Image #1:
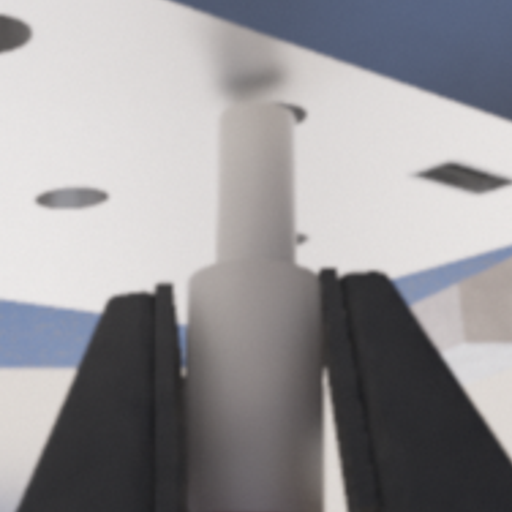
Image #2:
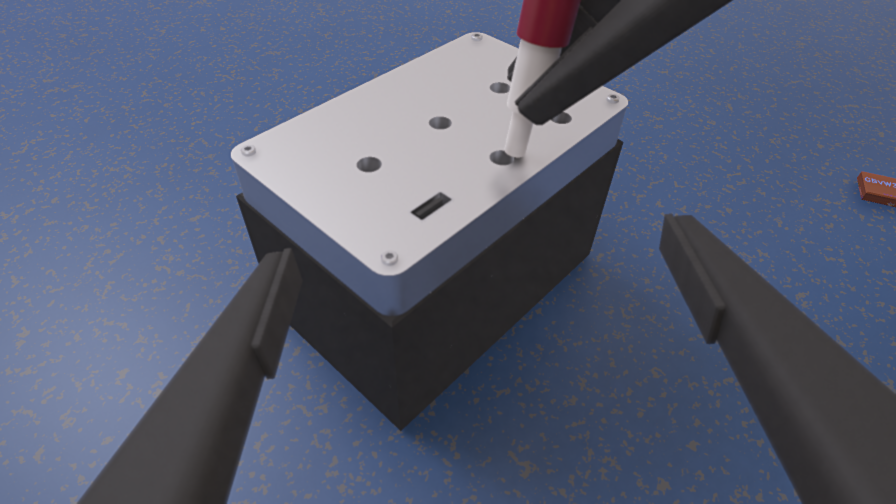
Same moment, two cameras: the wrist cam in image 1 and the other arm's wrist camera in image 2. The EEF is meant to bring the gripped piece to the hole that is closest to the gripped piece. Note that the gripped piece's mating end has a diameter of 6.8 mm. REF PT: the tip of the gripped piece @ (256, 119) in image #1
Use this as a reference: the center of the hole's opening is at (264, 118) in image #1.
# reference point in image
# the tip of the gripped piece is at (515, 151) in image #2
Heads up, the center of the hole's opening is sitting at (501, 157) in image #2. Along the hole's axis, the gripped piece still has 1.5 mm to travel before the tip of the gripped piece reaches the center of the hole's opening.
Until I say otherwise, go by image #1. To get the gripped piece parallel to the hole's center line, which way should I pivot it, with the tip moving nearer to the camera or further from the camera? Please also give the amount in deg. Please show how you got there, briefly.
If it were straight, the gripped piece would be seen about 70° from end-on
It's seen about 63° from end-on
Its tail end leans 70 - 63 = 7° nearer to the camera, so its tip points further from the camera
Answer: 7 deg nearer
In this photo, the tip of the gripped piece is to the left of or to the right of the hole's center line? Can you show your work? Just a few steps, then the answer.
Tip at (256, 119), hole at (264, 118)
Gap along the axis ≈ 1.5 mm
Pushed straight in, it lands at (254, 102)
Its miss has a component of 8.2 px to the left
Scale that way ≈ 11.44 px/mm
Offset = 8.2 / 11.44 = 0.7 mm
Answer: left
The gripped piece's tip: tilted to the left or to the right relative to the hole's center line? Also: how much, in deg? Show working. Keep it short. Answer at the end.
Tip at (256, 119)
30 mm back along its center line: (253, 459)
If it were straight, that would be at (288, 466)
The difference has a component of 33.7 px to the left
At about 12.46 px/mm, that's 33.7 / 12.46 = 2.7 mm
Its tail end leans asin(2.7 / 30) = 5° that way, so its tip points to the right
Answer: 5 deg right
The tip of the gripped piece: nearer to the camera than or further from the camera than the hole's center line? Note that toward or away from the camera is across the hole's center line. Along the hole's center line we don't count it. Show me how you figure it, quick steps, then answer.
Image #1: tip at (256, 119), hole at (264, 118)
Image #2: tip at (515, 151), hole at (501, 157)
Let g be the gap along the axis, d the offset away from image #1's camera, and s the offset to the right in image #1
s ≈ -0.7 mm
In image #1 it looks 0.0 mm out along the axis: 0.94 g + 0.35 d = 0.0
In image #2 it looks 3.9 mm across the axis (right is positive): -0.97 d + 0.24 s = 3.9
Solving: g = 1.6 mm, d = -4.2 mm
Answer: nearer
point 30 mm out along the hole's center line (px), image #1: (296, 453)
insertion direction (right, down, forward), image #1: [-0.08, -0.97, 0.22]
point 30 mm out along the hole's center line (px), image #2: (511, 69)
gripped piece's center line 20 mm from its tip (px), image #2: (529, 91)
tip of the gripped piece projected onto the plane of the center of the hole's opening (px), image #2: (514, 155)
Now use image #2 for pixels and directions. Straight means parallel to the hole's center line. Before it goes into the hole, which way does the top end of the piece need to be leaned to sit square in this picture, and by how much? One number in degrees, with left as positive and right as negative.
5°
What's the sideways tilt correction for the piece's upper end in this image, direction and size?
Left, 5°
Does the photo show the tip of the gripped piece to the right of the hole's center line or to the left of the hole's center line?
right
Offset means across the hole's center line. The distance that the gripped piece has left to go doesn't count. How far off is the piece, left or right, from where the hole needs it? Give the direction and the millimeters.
3.8 mm right
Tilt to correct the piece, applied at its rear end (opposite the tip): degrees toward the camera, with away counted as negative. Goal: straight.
7°
